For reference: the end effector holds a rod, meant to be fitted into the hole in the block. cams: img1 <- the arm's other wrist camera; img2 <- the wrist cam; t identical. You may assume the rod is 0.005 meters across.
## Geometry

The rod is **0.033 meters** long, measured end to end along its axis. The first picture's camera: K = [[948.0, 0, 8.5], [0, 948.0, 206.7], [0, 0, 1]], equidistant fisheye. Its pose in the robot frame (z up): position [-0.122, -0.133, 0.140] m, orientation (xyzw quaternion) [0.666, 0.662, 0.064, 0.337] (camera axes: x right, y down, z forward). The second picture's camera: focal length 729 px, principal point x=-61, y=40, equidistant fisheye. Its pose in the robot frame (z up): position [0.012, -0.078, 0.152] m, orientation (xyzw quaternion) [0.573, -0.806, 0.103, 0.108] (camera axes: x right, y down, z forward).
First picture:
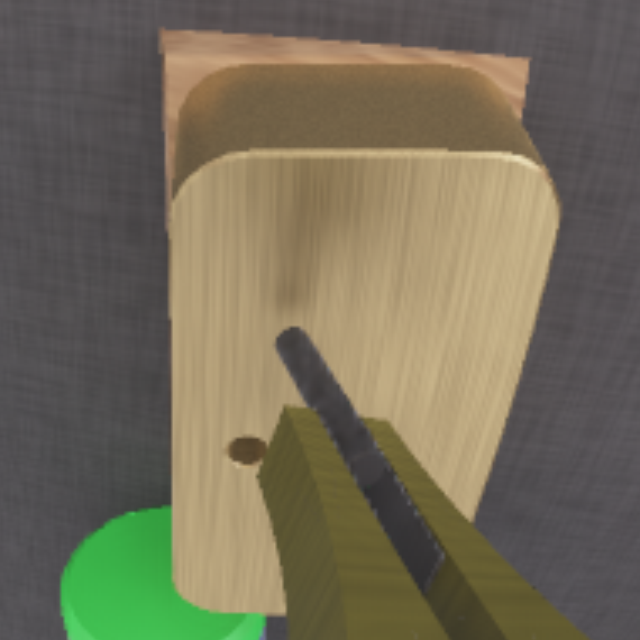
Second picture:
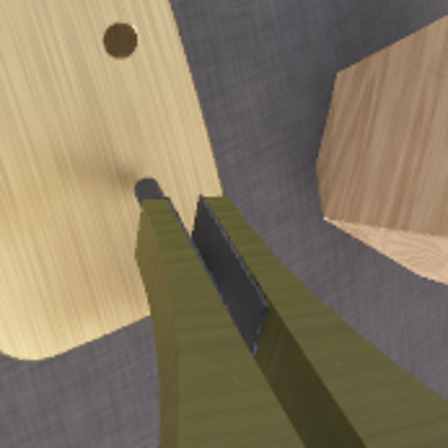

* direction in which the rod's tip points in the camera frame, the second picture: [0.00, -0.31, 0.95]
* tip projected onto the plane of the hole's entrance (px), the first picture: x=290, y=323

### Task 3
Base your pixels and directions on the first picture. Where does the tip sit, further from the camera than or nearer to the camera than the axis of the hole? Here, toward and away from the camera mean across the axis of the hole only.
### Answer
nearer

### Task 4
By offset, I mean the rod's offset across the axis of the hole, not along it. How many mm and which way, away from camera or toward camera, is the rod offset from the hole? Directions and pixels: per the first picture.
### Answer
27 mm toward the camera.
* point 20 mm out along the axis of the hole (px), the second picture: x=165, y=42

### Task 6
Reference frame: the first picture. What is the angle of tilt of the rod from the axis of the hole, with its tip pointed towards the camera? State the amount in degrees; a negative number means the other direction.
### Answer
-13.4
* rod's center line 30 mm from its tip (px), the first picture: x=359, y=457
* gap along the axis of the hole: 4 mm

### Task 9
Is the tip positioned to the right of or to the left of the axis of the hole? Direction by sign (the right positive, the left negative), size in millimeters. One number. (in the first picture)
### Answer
+7
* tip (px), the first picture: x=291, y=341
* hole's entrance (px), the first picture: x=247, y=452
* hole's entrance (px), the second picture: x=121, y=40
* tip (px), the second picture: x=145, y=187

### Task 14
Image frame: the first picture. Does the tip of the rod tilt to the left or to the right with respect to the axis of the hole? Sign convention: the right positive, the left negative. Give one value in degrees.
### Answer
-13.1

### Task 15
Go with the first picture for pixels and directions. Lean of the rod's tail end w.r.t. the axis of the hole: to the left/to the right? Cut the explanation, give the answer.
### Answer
right
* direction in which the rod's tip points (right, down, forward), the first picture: [0.00, -0.31, 0.95]
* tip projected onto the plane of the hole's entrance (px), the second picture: x=138, y=183
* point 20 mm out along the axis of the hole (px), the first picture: x=245, y=551

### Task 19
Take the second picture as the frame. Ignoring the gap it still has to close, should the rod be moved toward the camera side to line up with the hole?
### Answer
Yes

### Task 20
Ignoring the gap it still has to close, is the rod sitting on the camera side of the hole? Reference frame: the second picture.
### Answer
No

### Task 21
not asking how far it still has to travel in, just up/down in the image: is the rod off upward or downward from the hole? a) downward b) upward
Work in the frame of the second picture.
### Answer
a

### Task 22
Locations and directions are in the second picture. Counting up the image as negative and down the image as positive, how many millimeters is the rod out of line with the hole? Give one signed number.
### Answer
+25 mm
